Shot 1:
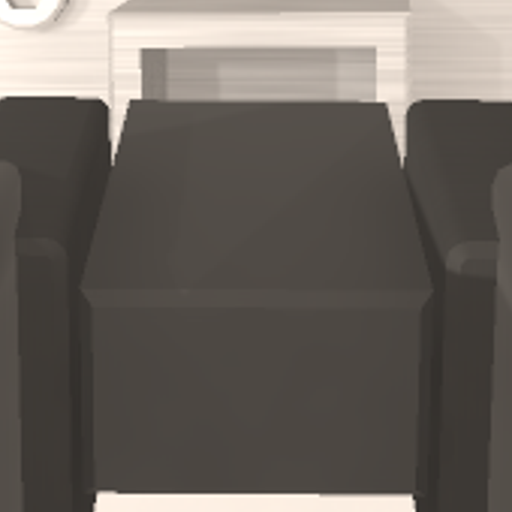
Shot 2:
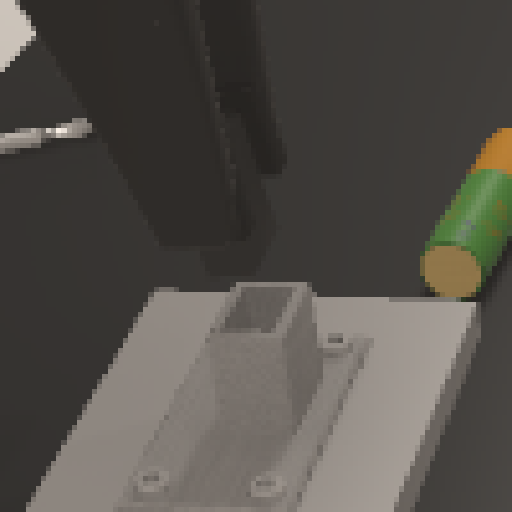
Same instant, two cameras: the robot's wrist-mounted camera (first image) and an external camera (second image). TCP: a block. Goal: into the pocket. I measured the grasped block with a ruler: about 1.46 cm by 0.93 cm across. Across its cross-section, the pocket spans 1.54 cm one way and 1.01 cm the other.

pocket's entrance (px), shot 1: (258, 124)
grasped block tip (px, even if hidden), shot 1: (257, 175)
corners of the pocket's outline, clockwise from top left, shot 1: (140, 47), (376, 47), (377, 201), (143, 199)
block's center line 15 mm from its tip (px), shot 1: (256, 280)
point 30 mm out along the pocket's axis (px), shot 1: (206, 238)
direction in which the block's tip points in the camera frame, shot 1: [0.00, -0.20, 0.98]
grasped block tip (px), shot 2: (244, 254)
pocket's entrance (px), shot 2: (258, 308)
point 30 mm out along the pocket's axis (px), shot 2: (236, 168)
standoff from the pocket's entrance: 12 mm
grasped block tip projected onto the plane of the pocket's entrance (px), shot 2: (253, 311)
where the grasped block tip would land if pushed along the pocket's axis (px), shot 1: (272, 135)
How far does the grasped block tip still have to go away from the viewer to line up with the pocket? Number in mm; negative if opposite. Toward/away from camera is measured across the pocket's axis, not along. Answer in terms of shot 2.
+1
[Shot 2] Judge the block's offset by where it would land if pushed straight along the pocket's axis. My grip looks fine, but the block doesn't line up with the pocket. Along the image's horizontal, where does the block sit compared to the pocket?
To the left of it.
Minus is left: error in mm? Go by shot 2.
-1 mm
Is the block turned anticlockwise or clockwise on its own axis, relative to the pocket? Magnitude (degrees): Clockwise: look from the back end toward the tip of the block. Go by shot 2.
clockwise, 1°
